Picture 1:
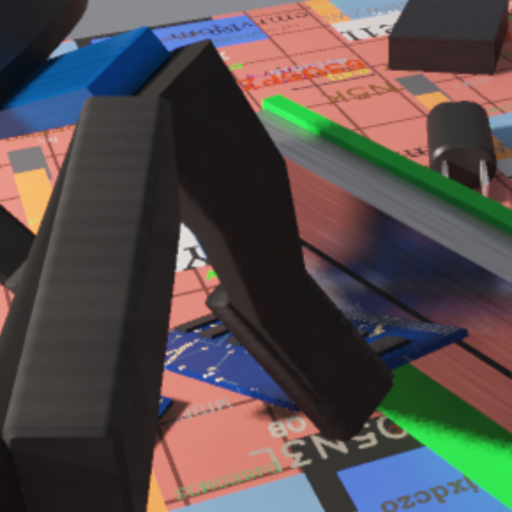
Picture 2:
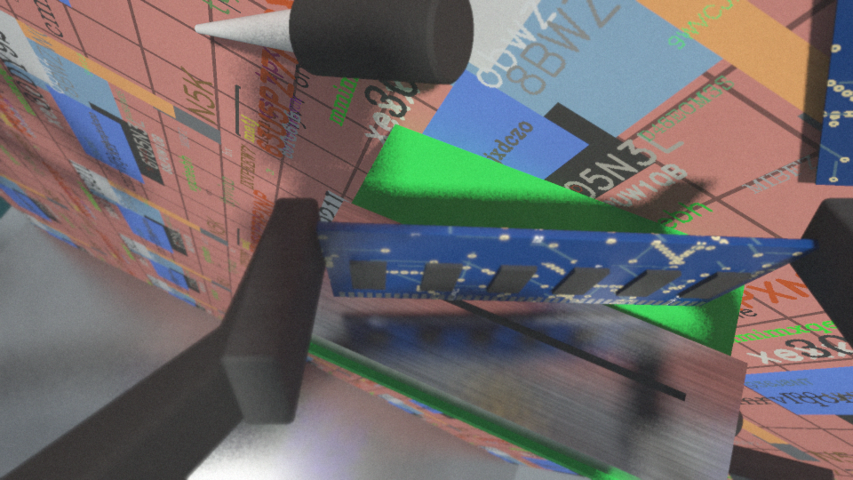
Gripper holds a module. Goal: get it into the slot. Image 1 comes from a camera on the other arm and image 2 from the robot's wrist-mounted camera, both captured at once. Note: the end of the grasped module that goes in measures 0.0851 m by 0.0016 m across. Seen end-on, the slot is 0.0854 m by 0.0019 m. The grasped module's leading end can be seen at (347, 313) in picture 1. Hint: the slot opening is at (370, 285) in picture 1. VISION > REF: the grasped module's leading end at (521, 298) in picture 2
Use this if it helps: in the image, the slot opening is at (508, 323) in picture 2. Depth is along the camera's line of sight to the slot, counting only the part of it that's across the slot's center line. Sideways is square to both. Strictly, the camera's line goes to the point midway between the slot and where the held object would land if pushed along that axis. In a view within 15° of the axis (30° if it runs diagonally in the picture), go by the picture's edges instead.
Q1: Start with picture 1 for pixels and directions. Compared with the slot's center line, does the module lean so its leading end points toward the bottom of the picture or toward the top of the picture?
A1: Down
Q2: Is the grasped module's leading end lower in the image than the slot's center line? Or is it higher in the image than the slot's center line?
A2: Lower
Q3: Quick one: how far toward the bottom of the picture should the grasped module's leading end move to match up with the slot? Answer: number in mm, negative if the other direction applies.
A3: -3.4
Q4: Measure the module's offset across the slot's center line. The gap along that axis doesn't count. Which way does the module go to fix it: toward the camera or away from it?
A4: Toward the camera, 3.3 mm.
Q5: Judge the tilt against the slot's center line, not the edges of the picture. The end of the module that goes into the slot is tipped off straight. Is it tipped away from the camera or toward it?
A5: toward
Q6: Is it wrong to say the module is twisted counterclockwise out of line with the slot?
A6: No
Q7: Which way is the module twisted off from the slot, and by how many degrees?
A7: Counterclockwise, 23°
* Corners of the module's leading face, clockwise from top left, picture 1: (261, 296), (460, 327), (462, 335), (262, 302)
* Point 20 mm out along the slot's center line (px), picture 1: (296, 319)
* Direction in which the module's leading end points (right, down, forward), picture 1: [0.83, -0.27, 0.48]
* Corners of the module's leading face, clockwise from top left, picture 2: (343, 290), (689, 299), (691, 306), (342, 297)
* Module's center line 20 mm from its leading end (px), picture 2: (545, 270)
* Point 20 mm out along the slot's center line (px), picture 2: (524, 296)
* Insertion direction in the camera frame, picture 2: [-0.04, 0.41, 0.91]
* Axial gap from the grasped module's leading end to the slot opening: 6.1 mm
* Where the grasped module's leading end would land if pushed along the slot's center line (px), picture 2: (516, 306)
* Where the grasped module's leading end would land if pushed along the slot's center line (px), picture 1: (369, 302)
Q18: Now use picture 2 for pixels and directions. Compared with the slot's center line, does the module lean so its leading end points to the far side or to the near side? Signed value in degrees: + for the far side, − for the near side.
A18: 1
